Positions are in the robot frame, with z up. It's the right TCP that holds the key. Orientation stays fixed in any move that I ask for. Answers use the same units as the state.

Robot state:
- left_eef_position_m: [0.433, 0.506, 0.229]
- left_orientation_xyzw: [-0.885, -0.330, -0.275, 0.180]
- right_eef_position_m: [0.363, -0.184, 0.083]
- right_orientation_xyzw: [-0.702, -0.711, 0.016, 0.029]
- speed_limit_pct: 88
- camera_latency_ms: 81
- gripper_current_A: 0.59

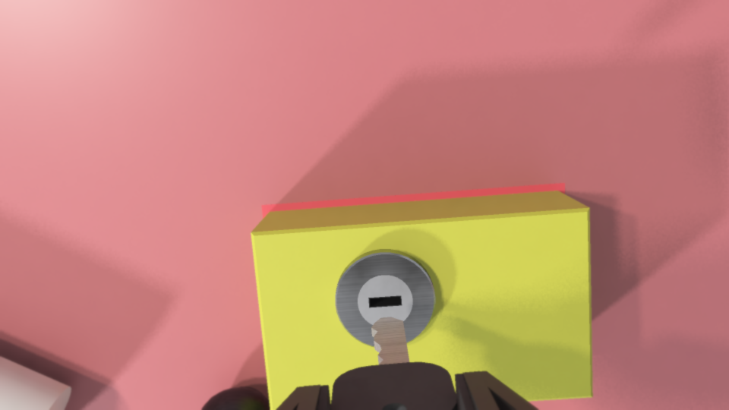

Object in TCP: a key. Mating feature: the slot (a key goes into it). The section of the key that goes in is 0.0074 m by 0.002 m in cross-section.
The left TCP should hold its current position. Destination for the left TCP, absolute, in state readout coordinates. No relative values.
[0.433, 0.506, 0.229]
